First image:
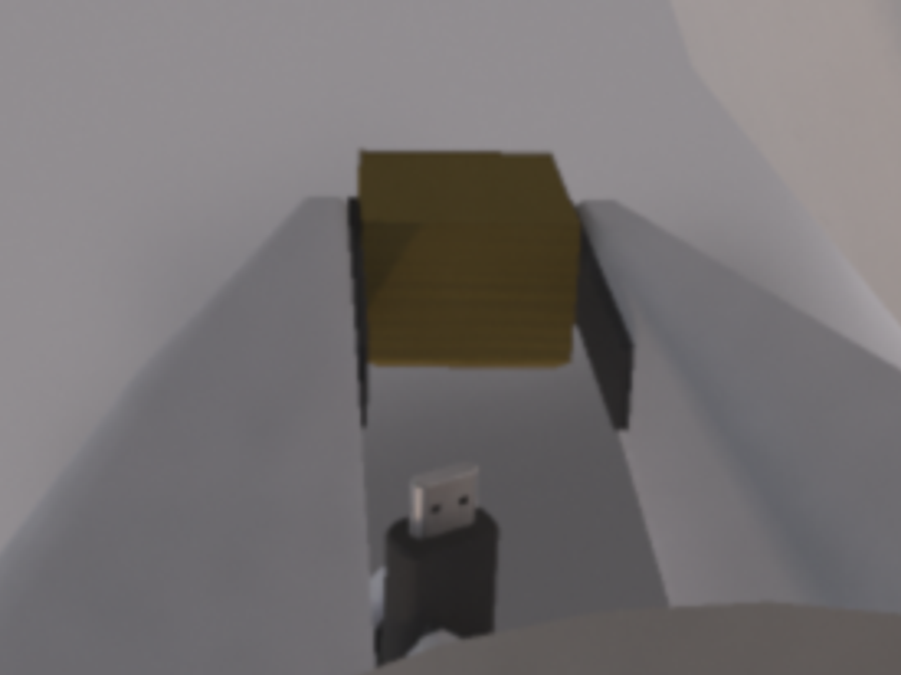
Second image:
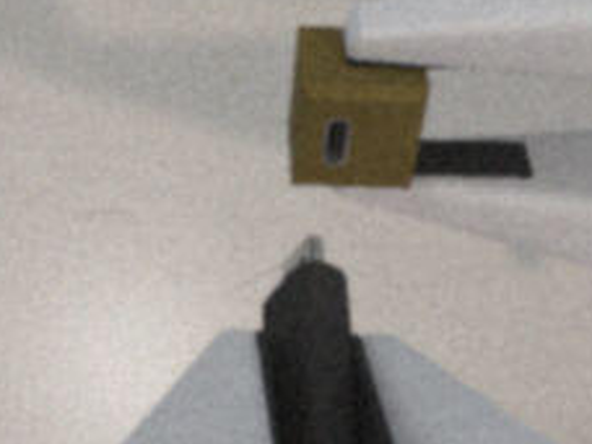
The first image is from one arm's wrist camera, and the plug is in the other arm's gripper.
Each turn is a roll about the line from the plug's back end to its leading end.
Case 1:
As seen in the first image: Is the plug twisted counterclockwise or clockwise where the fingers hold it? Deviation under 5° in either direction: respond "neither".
counterclockwise

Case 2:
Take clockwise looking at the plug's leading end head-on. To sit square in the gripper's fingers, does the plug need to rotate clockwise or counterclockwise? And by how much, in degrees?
28° clockwise

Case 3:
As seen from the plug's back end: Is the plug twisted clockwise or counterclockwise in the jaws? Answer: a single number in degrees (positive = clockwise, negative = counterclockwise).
+28

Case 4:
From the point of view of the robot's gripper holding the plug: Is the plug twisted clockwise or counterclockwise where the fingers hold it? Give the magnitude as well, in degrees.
28° clockwise
